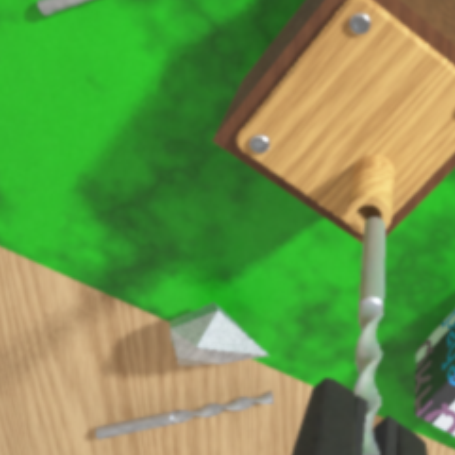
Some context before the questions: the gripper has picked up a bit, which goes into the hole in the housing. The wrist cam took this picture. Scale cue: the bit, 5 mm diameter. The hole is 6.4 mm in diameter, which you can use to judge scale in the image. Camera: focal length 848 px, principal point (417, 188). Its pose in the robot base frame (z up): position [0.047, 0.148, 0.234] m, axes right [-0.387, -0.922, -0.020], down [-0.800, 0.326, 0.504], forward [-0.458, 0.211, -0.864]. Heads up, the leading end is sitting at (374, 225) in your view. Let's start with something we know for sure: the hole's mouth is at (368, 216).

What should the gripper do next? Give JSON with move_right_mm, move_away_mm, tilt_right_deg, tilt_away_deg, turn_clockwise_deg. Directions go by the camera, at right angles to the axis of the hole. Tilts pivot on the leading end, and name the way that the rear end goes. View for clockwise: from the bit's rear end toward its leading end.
{"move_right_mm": -1.6, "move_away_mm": 0.0, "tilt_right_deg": -2, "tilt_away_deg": 2, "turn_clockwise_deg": 0}
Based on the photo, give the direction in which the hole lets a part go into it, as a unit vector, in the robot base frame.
[0.00, 0.00, -1.00]
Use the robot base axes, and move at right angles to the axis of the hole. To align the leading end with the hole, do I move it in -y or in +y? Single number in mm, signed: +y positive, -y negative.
1
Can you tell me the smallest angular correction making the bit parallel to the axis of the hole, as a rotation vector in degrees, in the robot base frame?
[-3, -1, 0]
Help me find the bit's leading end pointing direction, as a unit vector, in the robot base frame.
[-0.01, 0.05, -1.00]
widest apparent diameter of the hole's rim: 27 px
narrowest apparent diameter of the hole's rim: 23 px
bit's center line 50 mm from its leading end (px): (368, 368)
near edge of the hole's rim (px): (370, 204)
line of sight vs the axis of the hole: 32 deg
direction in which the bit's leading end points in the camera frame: [-0.02, -0.48, 0.88]
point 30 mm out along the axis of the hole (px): (358, 293)
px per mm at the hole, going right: 4.2
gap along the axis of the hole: 4 mm
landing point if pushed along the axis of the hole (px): (375, 216)
